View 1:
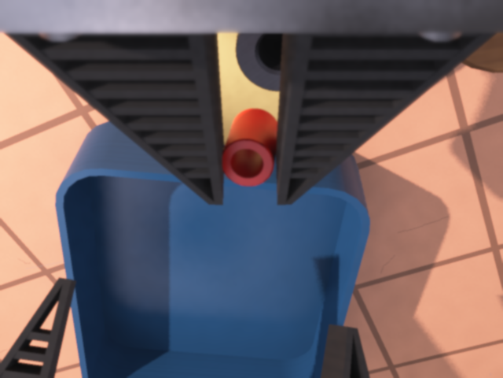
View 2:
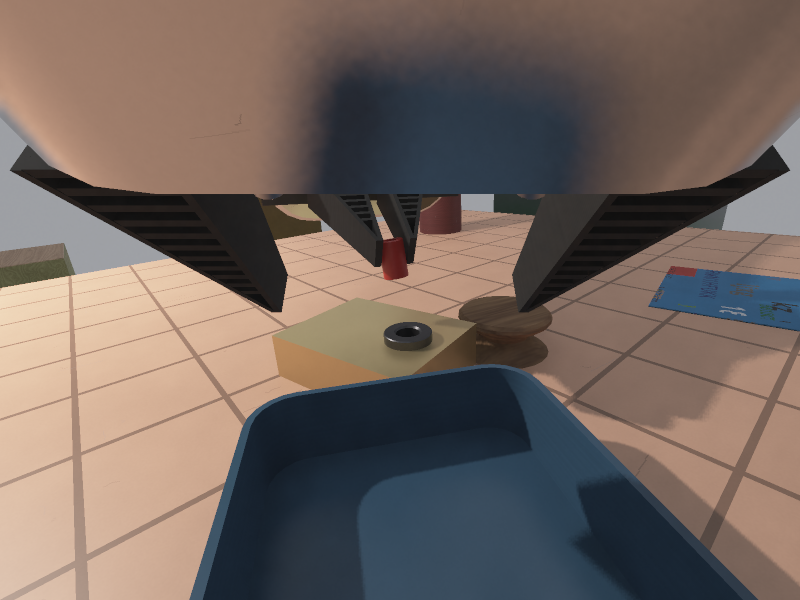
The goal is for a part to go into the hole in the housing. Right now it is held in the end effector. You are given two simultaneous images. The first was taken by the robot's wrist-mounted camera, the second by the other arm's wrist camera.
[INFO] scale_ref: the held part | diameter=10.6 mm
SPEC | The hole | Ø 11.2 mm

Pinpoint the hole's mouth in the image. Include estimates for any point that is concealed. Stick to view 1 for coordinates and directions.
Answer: [279, 51]
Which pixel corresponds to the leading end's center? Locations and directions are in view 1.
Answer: [255, 130]
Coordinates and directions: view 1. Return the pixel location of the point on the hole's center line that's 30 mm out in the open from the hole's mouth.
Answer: [281, 106]
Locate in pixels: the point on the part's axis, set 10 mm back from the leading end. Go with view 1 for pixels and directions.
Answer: [250, 150]
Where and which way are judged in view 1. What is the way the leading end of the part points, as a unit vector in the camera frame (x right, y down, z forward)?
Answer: [0.12, -0.50, 0.86]
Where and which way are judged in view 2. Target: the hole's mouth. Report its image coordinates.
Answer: [407, 331]
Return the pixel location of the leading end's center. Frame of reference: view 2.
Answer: [396, 276]
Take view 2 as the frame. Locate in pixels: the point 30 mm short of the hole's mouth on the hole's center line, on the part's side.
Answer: [404, 269]
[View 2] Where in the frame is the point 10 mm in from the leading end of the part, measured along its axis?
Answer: [392, 253]
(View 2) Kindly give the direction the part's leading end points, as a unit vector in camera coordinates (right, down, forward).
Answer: [0.16, 0.95, 0.27]
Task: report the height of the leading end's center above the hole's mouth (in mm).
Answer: 29
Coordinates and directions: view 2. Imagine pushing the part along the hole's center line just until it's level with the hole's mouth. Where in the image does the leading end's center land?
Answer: [400, 338]
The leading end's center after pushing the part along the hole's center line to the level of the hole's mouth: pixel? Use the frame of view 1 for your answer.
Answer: [258, 74]
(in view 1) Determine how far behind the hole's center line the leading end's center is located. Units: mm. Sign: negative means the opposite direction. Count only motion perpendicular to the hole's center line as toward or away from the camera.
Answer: 6
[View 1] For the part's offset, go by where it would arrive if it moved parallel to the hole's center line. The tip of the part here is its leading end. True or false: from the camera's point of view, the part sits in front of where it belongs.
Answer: False
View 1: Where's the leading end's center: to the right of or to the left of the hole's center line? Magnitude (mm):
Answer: 6 mm left
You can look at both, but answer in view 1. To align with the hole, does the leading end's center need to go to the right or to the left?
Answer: Right
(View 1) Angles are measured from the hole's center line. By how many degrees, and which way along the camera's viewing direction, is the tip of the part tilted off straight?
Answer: 6° away from the camera
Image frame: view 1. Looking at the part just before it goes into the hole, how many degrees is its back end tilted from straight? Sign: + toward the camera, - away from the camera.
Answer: +6°
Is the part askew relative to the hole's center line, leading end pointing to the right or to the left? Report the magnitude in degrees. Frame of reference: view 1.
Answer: 5 deg right
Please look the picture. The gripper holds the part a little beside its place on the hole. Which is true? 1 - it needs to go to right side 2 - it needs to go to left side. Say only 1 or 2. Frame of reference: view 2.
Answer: 1
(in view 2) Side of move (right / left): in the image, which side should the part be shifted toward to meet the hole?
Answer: Right
